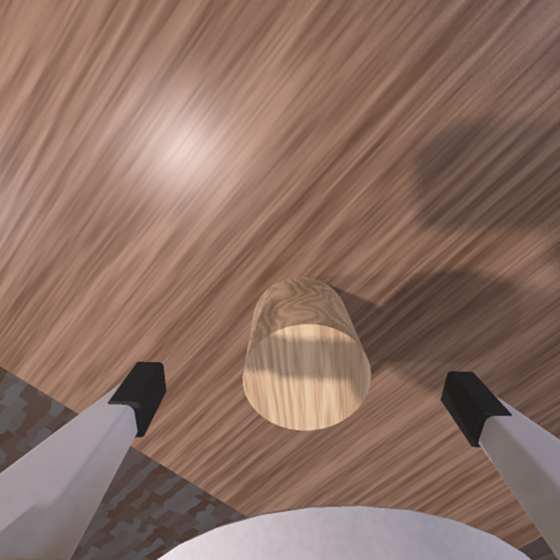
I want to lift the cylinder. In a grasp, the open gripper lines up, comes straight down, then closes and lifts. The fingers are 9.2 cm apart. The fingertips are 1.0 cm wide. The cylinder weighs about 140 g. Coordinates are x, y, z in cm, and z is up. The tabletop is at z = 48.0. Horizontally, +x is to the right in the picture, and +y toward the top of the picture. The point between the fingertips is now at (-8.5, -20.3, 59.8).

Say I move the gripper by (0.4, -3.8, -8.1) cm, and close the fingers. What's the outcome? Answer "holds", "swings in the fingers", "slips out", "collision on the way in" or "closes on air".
holds
